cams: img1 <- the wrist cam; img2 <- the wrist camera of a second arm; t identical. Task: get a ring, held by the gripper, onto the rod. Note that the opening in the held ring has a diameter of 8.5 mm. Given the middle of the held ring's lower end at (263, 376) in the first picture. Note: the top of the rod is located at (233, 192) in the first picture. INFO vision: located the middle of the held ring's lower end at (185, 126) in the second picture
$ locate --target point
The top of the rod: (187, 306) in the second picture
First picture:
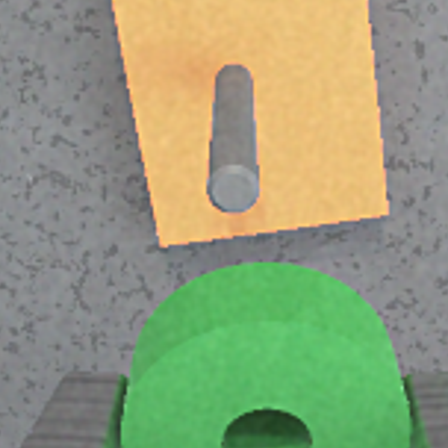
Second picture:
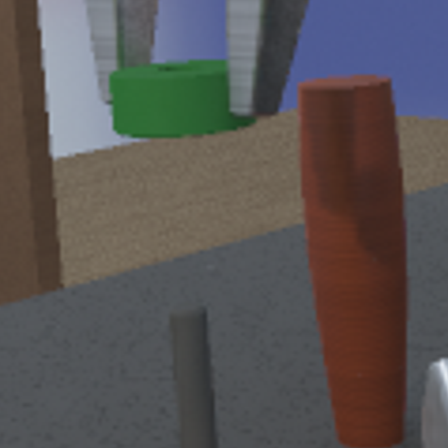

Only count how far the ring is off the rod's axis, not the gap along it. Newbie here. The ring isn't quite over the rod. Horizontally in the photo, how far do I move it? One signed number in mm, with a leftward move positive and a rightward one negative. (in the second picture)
+2.4 mm
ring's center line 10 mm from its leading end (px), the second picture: (180, 74)
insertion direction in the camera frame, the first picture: [-0.03, -0.37, 0.93]
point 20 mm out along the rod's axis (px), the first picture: (232, 262)
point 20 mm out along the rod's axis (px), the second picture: (178, 201)
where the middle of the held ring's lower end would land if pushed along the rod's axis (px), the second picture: (199, 296)
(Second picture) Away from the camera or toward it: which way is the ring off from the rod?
away
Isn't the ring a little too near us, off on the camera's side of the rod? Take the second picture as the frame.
No
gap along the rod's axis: 33.2 mm
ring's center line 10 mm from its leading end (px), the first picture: (266, 436)
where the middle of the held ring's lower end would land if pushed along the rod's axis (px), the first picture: (256, 235)
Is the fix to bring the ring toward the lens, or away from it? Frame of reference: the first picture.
Toward the lens, 6.5 mm.
